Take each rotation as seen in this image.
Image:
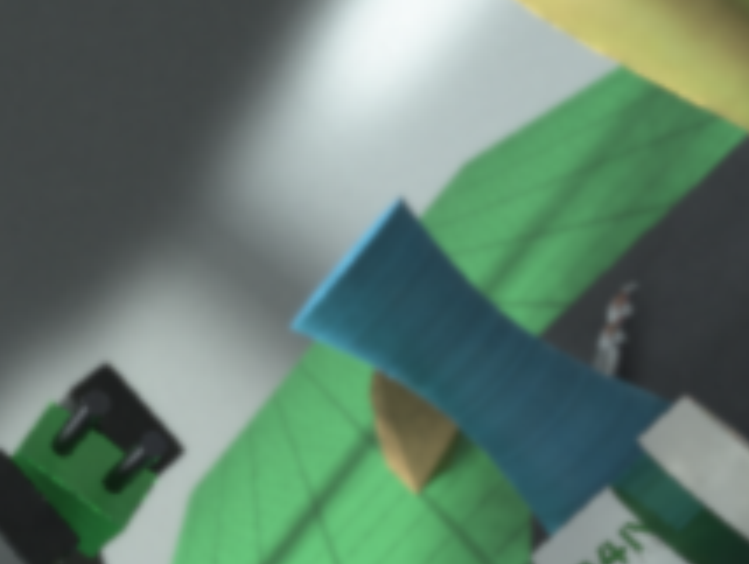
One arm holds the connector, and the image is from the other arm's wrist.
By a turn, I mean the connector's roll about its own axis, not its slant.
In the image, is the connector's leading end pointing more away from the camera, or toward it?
toward

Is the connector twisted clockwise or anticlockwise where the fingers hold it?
anticlockwise

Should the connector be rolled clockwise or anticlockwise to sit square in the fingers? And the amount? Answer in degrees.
clockwise, 14°
